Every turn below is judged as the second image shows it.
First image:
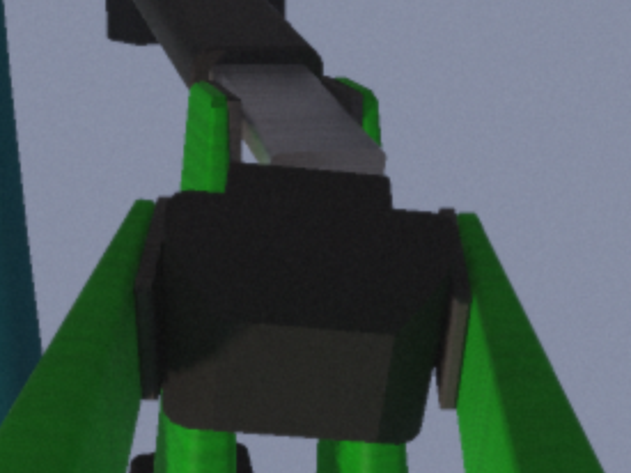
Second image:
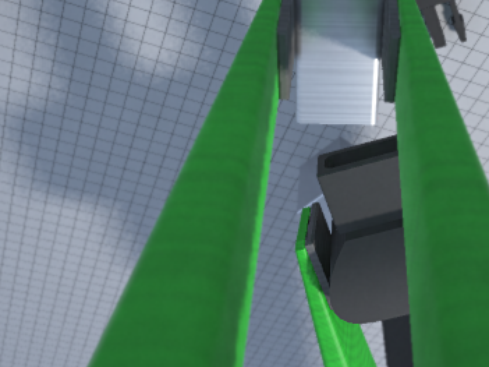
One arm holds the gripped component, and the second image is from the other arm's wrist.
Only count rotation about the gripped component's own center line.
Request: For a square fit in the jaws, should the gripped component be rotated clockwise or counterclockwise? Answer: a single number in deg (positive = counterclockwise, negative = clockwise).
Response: -3
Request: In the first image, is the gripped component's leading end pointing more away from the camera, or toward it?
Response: Away
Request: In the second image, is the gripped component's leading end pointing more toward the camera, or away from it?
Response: Toward
